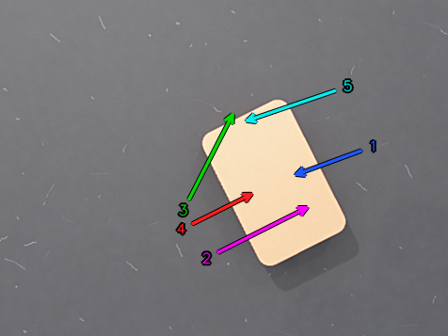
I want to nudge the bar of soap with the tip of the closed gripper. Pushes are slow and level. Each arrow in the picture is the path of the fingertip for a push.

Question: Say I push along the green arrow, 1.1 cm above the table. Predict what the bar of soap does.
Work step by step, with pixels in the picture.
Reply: The push goes from [189, 199] to [232, 114].
In the picture, it goes mostly up.
The center of mass is at [271, 182].
The push's line passes left of the center of mass.
Pushing up, left of the center of mass, turns it clockwise.
Answer: It slides, and turns clockwise by about 30° (seen from above).
